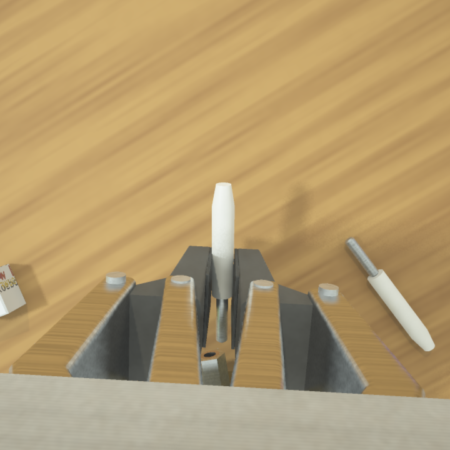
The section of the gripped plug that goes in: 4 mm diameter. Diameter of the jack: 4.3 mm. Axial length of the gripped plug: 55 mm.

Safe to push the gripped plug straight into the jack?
Not yet. Swing the gripped plug's rear end 9° left and 15° away from the camera, pivoting on its tip. Shift the gripped plug 4.9 mm left and 1.3 mm towards the camera. Then slide it straight in.
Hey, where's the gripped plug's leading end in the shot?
[221, 340]
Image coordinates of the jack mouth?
[209, 354]
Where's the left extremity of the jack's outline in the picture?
[203, 355]
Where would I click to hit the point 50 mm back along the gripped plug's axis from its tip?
[223, 201]
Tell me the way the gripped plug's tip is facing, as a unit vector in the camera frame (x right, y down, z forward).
[-0.01, 0.94, 0.33]
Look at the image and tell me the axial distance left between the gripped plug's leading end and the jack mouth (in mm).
3.7 mm
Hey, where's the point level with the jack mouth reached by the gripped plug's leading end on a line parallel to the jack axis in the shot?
[223, 350]
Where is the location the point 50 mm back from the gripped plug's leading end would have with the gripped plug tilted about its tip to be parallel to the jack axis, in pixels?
[197, 197]
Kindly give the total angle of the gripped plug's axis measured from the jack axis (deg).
17°
